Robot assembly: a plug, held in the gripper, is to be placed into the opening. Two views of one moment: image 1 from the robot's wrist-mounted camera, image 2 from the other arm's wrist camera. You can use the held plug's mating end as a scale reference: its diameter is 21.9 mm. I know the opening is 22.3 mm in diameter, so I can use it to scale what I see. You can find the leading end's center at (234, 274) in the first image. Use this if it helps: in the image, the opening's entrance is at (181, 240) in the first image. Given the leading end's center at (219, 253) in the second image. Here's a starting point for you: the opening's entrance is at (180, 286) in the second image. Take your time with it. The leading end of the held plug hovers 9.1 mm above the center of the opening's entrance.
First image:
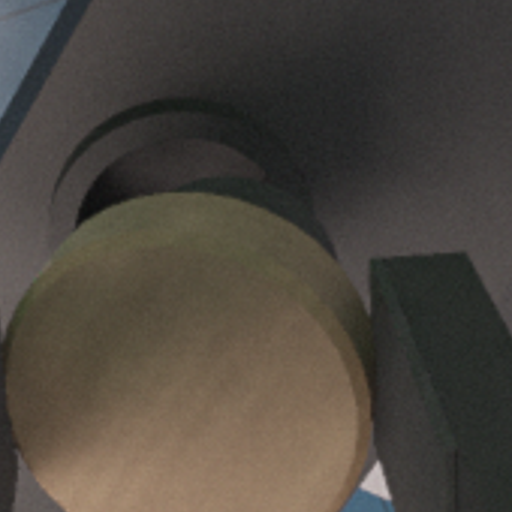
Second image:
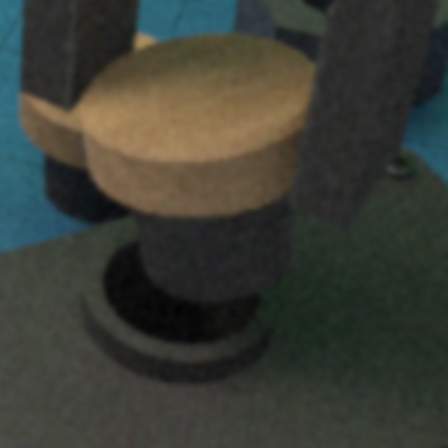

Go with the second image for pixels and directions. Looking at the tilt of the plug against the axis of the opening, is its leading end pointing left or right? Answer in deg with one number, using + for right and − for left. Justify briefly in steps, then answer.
Leading end at (219, 253)
20 mm back along its center line: (204, 128)
If it were straight, that would be at (238, 139)
The difference has a component of 35.8 px left
At about 7.93 px/mm, that's 35.8 / 7.93 = 4.5 mm
Its back end leans asin(4.5 / 20) = 13° that way, so its leading end points right
Final answer: 13
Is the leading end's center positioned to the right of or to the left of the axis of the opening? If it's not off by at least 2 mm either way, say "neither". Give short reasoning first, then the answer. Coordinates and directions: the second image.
Leading end at (219, 253), opening at (180, 286)
Gap along the axis ≈ 9.1 mm
Pushed straight in, it lands at (211, 300)
Its miss has a component of 32.1 px right
Scale that way ≈ 7.21 px/mm
Offset = 32.1 / 7.21 = 4.5 mm
Final answer: right
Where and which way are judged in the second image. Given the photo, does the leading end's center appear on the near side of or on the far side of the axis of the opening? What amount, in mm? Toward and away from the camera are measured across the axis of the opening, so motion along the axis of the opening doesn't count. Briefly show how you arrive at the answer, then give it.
The second image: leading end at (219, 253), opening at (180, 286)
The first image: leading end at (234, 274), opening at (181, 240)
Let g be the gap along the axis, d the offset away from the second image's camera, and s the offset to the right in the second image
s ≈ 4.4 mm
In the second image it looks 5.2 mm out along the axis: 0.71 g + 0.71 d - 0.01 s = 5.2
In the first image it looks 3.7 mm out along the axis: 0.4 g - 0.86 d - 0.32 s = 3.7
Solving: g = 9.1 mm, d = -1.7 mm
Final answer: 1.7 mm to the near side
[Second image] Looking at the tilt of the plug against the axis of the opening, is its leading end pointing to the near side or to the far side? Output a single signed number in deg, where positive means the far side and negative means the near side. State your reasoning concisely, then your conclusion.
If it were straight, the plug would be seen about 47° from end-on
It's seen about 53° from end-on
Its back end leans 53 - 47 = 6° to the far side, so its leading end points to the near side
Final answer: -6
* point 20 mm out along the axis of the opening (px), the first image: (189, 329)
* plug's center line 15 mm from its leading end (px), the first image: (203, 346)
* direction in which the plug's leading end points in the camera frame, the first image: [0.25, -0.36, 0.90]
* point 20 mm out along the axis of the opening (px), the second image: (197, 179)
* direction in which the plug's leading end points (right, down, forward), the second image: [0.16, 0.85, 0.51]
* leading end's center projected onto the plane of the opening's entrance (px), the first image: (228, 236)
